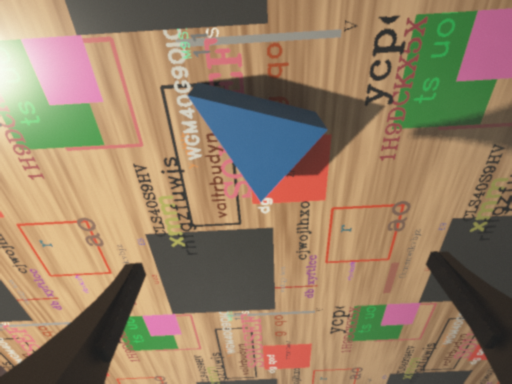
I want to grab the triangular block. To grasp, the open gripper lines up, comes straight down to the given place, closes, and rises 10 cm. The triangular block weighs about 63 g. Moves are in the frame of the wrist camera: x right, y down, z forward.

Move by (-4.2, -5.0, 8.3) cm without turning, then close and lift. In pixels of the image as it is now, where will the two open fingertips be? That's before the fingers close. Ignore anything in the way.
(130, 155) and (283, 149)

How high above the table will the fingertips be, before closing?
1.3 cm

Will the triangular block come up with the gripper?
No

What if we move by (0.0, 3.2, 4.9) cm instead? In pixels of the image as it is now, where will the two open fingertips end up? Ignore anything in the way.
(181, 304) and (369, 297)
